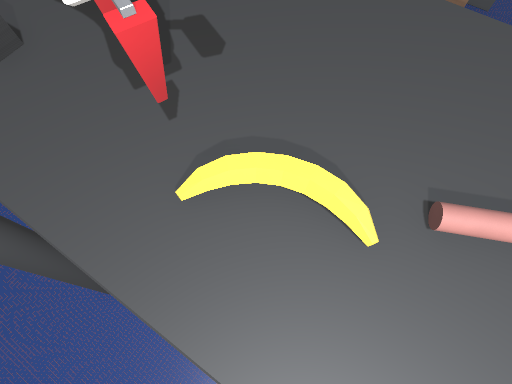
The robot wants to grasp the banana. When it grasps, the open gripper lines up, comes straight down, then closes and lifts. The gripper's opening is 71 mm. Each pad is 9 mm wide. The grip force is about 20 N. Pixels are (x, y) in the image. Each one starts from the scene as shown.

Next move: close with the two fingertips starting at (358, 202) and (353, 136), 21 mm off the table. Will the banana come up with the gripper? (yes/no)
no

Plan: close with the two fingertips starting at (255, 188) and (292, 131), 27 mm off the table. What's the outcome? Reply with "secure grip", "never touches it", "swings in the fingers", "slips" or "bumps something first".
slips
